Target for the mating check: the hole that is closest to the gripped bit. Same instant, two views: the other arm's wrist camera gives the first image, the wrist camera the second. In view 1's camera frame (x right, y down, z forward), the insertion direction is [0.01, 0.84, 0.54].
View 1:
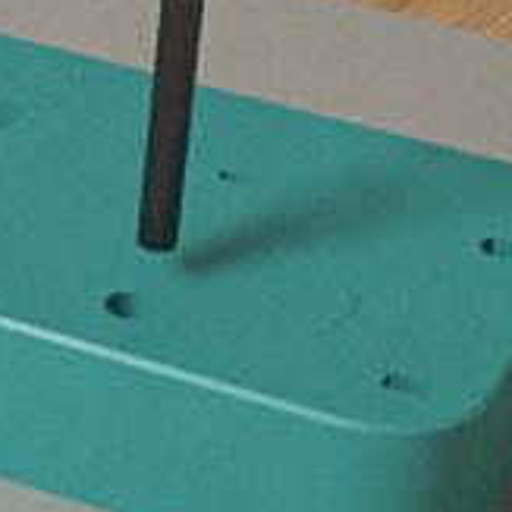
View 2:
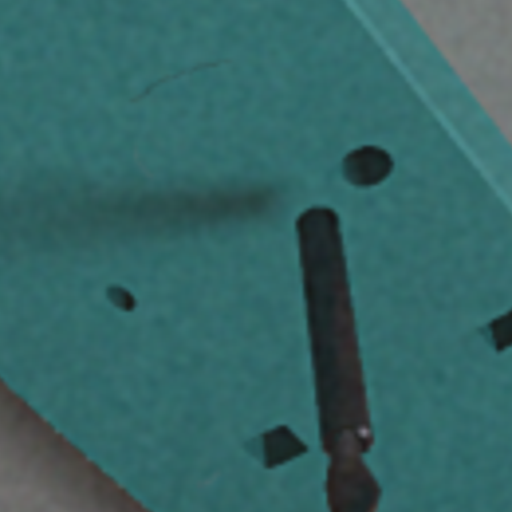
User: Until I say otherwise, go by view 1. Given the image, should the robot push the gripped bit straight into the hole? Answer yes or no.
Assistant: No. Shift the gripped bit 1.9 mm to the left and 4.8 mm toward the viewer. Then push it straight in.
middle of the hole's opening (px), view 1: (129, 305)
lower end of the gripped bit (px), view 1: (156, 244)
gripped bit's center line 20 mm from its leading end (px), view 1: (178, 43)
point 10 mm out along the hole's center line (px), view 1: (138, 207)
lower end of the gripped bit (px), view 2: (317, 220)
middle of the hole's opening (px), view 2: (366, 166)
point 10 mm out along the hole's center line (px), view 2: (382, 241)
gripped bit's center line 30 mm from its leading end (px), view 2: (353, 489)
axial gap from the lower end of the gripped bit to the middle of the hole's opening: 3.4 mm
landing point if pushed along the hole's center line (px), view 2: (313, 195)
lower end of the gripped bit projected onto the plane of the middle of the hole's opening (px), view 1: (153, 277)
